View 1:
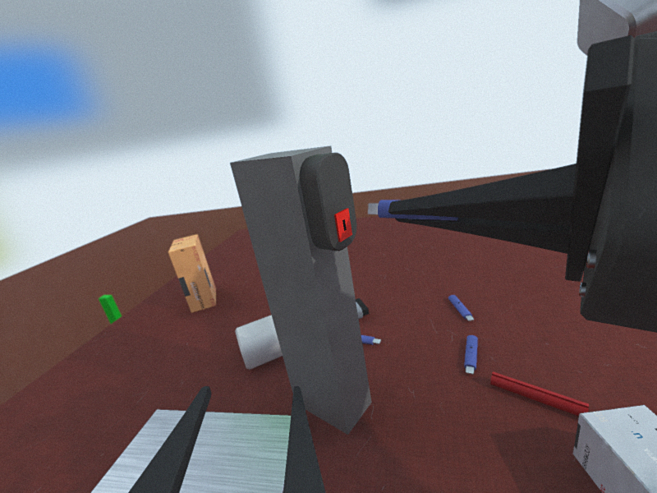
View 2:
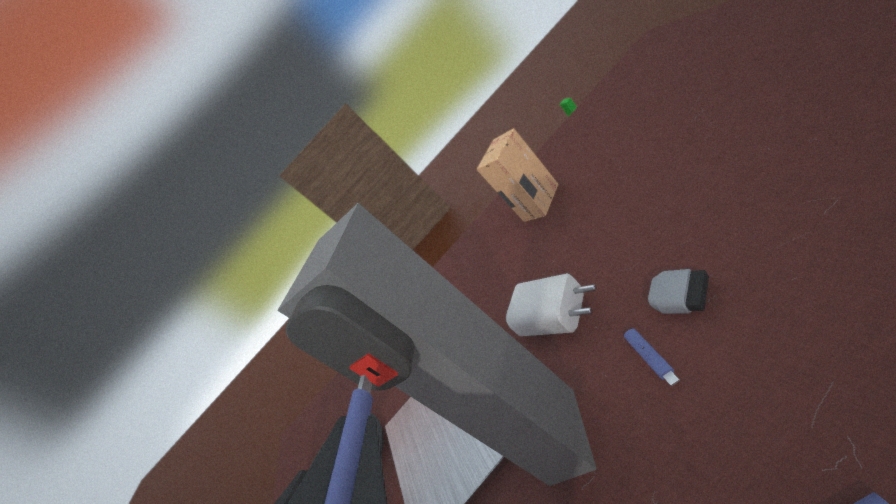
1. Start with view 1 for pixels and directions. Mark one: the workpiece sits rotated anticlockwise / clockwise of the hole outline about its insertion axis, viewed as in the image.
clockwise

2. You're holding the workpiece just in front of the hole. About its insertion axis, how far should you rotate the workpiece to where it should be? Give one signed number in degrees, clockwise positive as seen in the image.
-22°

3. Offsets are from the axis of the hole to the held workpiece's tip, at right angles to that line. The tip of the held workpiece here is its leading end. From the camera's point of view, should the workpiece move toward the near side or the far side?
Toward the near side.

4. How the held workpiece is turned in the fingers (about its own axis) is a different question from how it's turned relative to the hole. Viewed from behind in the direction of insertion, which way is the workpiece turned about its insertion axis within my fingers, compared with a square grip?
Anticlockwise

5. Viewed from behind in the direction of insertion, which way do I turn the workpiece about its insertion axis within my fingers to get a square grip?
Clockwise

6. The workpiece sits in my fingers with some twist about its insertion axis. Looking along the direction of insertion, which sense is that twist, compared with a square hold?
Counterclockwise

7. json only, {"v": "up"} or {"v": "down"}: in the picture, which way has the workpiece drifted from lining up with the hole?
{"v": "up"}

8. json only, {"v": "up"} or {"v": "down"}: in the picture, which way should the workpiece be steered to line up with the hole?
{"v": "down"}

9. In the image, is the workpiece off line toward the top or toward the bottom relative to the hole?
Toward the top
